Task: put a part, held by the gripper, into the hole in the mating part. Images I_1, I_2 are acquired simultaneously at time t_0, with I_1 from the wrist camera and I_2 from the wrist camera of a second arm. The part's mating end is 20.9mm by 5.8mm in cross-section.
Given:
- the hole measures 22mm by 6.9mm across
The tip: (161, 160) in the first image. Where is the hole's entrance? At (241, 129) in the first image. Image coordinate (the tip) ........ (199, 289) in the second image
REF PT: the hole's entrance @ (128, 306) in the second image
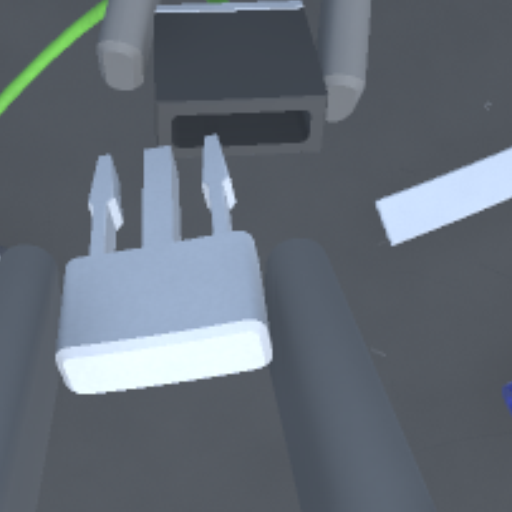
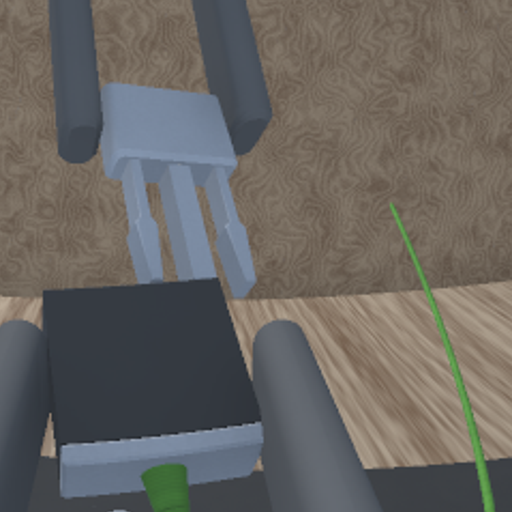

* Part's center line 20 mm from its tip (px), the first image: (162, 240)
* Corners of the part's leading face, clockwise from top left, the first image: (97, 156), (217, 134), (224, 163), (106, 185)
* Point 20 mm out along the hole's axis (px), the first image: (253, 218)
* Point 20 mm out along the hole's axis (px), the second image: (110, 215)
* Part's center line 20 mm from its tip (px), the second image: (178, 195)
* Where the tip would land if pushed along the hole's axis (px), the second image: (205, 308)
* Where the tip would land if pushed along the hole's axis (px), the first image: (160, 143)

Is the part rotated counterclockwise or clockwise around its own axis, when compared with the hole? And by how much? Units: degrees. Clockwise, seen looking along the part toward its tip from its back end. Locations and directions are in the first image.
12° counterclockwise

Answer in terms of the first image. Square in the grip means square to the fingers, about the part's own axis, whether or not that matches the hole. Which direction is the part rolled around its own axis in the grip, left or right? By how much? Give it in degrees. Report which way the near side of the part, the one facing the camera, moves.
12° left

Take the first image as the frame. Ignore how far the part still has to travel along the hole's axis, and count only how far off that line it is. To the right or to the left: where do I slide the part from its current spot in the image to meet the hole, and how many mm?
To the right, 12.9 mm

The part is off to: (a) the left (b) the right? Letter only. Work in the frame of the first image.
a

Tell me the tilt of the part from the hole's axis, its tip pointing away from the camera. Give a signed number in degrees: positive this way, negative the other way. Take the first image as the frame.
7

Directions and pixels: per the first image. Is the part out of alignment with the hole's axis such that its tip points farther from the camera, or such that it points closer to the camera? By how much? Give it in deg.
7° farther

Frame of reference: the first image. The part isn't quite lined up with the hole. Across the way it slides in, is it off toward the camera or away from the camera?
away

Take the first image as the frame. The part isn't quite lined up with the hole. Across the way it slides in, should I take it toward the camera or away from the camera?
toward

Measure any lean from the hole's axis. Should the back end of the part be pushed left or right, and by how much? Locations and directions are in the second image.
Left, 2°

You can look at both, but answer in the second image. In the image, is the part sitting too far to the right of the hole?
Yes

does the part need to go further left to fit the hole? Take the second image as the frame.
yes
